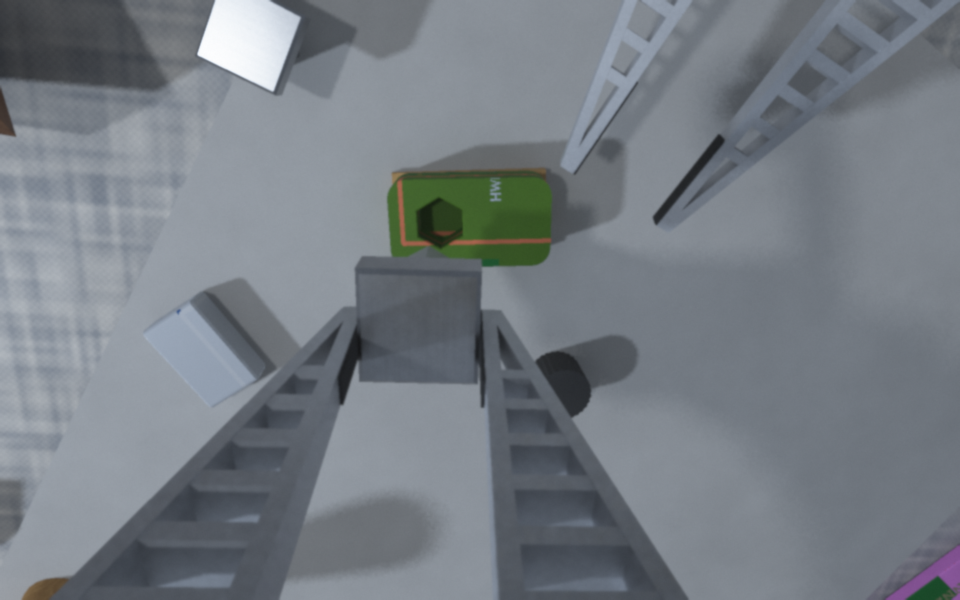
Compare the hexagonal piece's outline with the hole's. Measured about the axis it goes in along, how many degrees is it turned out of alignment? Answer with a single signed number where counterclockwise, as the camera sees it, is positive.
-3.0 degrees
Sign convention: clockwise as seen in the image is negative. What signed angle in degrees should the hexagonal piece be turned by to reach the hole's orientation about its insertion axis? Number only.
3.0
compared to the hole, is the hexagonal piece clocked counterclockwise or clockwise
clockwise
